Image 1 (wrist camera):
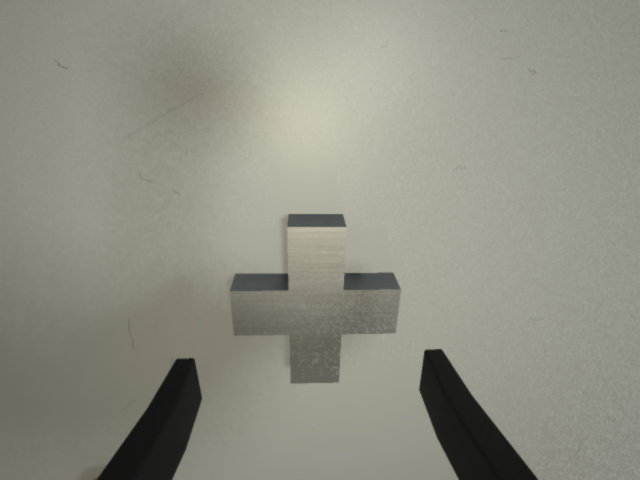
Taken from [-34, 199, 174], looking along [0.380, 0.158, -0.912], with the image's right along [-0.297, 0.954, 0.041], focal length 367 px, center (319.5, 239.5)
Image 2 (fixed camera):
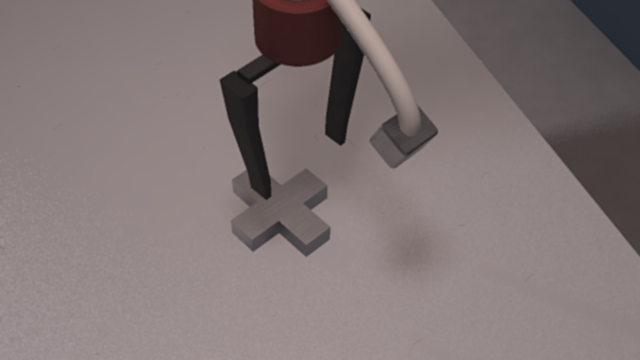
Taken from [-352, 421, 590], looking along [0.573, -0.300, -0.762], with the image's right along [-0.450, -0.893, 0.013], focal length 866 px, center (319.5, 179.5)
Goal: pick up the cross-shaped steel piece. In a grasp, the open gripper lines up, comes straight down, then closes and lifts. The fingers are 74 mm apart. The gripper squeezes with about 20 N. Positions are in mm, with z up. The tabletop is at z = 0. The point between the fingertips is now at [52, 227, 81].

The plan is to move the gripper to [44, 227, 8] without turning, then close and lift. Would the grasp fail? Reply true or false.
false
